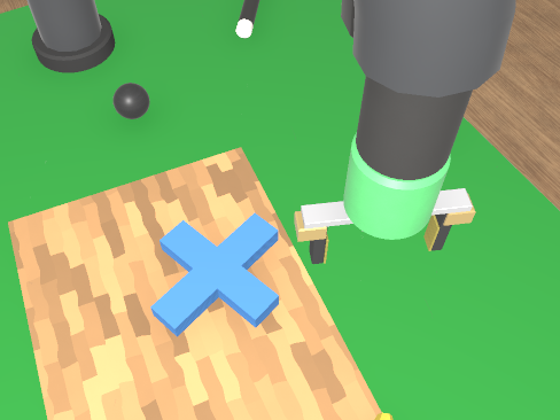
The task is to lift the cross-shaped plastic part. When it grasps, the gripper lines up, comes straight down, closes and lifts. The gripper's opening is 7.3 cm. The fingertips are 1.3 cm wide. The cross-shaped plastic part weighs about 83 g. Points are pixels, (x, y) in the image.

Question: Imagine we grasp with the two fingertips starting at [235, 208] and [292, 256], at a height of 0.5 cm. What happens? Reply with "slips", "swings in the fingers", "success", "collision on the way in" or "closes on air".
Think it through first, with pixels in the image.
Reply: Way in: clear.
The fingers overlap it by 1.0 cm from their tips.
Width at the pads: 2.8 cm
Once gripped, the pads press on it head-on.
Weight: about 83 g
Center of mass: [217, 271], 5.8 cm horizontally from the middle of where it's gripped
The pads can hold that.
Answer: success
